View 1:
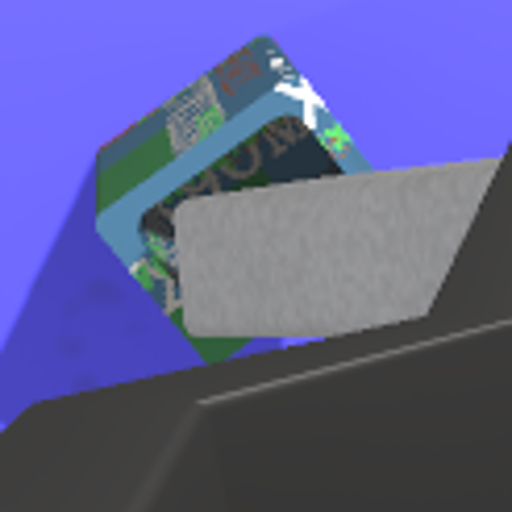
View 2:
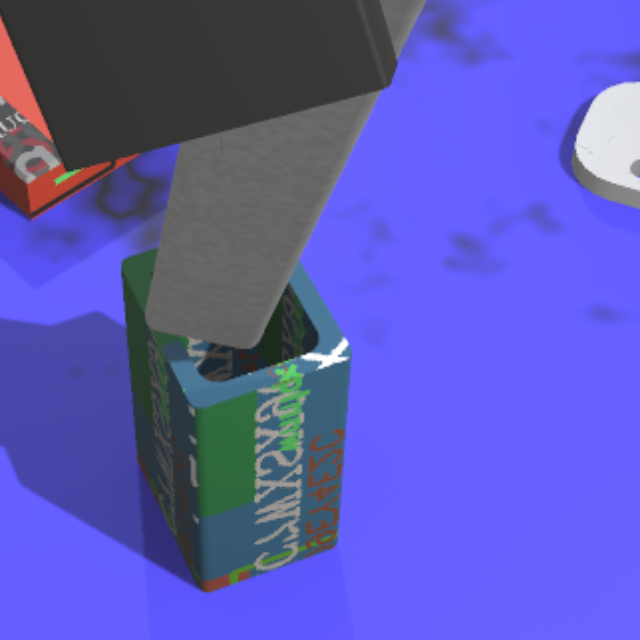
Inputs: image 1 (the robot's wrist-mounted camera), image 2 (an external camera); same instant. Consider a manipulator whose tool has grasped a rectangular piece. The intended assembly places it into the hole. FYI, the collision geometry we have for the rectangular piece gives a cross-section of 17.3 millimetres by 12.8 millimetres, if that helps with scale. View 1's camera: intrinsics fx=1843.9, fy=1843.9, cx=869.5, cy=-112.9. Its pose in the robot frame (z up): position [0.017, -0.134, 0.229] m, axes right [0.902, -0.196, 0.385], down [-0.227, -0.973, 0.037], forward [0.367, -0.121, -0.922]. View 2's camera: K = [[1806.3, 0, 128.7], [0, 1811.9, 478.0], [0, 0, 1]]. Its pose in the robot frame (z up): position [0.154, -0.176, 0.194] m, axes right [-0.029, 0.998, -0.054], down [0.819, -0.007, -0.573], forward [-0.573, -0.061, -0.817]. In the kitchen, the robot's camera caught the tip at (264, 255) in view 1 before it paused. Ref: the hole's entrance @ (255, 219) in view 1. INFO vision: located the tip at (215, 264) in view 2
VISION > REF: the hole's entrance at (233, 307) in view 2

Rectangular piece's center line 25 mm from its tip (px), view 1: (408, 245)
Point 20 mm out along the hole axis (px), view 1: (272, 265)
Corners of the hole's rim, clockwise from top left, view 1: (127, 224), (292, 104), (377, 215), (218, 335)
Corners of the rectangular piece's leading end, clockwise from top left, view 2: (173, 177), (287, 201), (257, 352), (141, 327)
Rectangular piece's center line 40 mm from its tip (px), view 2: (255, 139)
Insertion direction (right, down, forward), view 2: [0.05, 0.57, 0.82]
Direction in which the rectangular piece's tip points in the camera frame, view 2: [-0.04, 0.16, 0.99]
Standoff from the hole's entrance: 7.1 mm
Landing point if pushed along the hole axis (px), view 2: (216, 306)
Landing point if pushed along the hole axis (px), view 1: (259, 239)

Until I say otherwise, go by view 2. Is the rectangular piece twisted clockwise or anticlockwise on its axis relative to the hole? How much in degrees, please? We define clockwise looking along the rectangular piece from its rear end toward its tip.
Clockwise, 32 degrees

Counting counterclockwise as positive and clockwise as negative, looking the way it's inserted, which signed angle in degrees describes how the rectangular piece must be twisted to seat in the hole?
32°

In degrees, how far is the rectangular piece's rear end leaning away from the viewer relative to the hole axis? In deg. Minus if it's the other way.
-26

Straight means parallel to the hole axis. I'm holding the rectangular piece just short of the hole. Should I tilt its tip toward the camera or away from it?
Toward the camera.

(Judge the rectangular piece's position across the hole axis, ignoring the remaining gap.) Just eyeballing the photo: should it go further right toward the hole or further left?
It should go further right.

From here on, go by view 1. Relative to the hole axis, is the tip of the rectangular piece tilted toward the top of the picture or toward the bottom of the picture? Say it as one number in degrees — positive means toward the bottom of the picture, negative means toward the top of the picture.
11

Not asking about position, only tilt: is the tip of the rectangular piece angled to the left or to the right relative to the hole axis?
Left
